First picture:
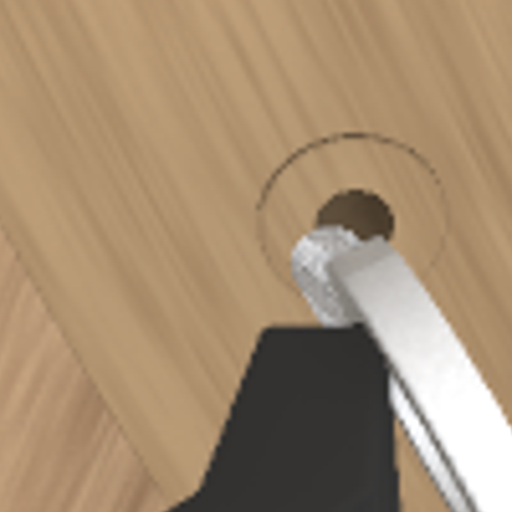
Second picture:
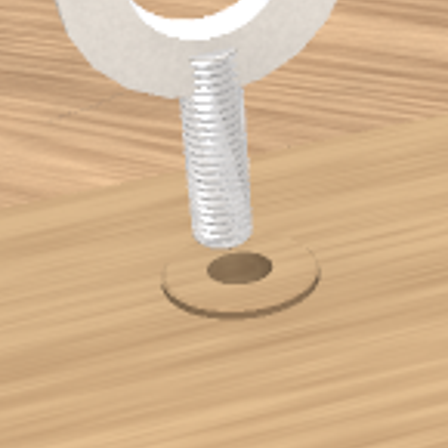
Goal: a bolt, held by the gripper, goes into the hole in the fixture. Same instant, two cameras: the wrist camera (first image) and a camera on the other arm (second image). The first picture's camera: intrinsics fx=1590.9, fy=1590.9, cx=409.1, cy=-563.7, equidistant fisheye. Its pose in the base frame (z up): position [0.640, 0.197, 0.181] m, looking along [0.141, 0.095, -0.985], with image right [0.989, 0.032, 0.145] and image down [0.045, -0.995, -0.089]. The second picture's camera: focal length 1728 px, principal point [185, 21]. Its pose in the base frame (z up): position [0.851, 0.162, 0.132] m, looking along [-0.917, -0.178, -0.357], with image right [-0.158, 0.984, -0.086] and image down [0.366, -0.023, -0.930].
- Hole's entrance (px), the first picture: [354, 225]
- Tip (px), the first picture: [326, 259]
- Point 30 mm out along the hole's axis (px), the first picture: [393, 354]
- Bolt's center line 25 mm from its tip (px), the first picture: [397, 359]
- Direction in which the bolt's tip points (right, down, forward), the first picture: [-0.30, 0.12, 0.95]
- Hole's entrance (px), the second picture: [239, 268]
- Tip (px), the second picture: [222, 231]
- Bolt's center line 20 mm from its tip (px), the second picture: [211, 100]
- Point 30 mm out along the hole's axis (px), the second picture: [221, 50]
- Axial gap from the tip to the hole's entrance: 3 mm
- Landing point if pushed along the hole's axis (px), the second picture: [224, 255]
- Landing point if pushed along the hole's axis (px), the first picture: [323, 246]
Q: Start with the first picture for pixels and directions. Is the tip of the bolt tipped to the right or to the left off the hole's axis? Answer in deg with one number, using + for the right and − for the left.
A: -9
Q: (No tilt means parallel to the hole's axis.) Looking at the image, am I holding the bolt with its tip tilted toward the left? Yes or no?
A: Yes
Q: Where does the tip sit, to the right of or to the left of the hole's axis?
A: Left
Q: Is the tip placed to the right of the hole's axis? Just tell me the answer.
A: No
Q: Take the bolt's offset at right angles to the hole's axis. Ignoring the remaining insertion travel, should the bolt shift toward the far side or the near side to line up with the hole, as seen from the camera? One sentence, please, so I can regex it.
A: It should shift toward the near side.
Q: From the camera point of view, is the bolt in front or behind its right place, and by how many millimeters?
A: Behind, 2 mm
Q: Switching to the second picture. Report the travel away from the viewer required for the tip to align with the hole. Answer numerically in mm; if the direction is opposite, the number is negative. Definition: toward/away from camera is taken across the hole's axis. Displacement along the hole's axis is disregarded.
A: -4
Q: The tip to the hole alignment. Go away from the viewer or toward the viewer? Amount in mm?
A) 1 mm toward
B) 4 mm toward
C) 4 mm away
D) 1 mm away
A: B
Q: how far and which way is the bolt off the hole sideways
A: 2 mm left
